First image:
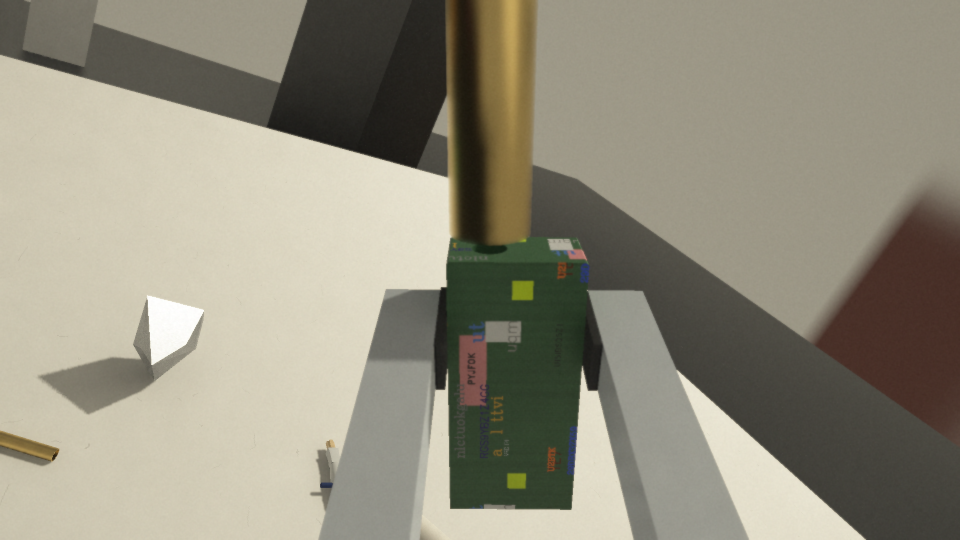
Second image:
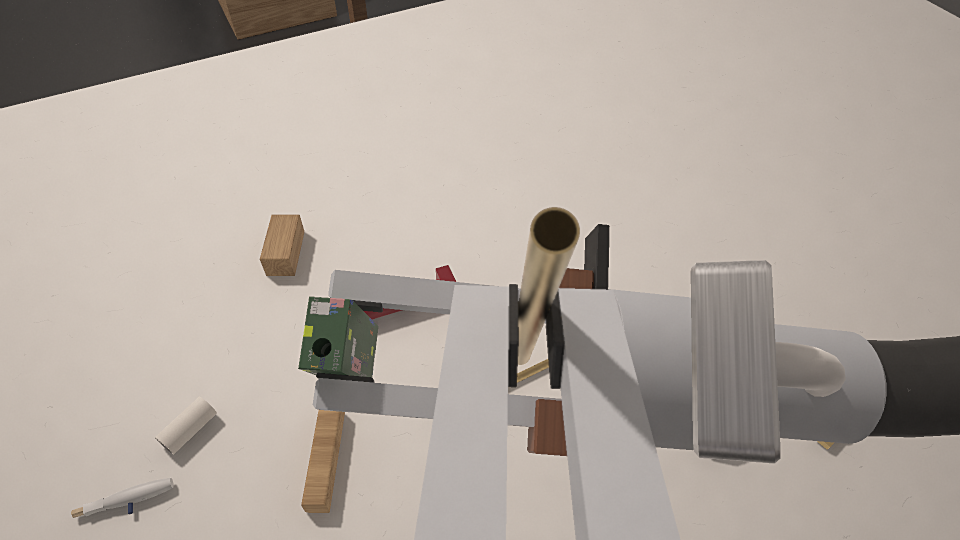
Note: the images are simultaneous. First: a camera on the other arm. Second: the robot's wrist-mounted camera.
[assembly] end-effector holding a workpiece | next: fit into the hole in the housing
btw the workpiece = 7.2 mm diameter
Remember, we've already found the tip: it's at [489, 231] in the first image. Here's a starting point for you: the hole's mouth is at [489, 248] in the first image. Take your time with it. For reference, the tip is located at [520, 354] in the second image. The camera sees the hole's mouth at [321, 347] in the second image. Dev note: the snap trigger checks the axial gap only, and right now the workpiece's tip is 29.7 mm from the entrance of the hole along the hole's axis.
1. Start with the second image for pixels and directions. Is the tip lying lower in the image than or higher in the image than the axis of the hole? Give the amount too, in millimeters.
lower, 7.1 mm

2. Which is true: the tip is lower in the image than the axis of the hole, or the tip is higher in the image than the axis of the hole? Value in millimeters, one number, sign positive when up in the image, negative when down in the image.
-7.1

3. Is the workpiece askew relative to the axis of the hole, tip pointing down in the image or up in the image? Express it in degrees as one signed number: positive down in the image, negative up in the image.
0

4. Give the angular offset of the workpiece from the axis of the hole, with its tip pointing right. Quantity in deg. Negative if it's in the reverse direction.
0
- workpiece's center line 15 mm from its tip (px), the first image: [491, 53]
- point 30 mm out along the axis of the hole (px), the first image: [491, 111]
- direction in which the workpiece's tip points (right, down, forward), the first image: [0.00, 0.93, 0.36]
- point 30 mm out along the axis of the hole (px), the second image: [300, 335]
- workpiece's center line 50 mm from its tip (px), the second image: [526, 331]
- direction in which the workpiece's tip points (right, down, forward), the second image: [0.03, 0.26, 0.97]
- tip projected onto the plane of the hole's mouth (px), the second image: [517, 364]
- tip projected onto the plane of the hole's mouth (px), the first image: [486, 498]

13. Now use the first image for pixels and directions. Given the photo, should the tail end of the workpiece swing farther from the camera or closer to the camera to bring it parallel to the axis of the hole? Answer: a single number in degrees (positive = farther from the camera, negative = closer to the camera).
0
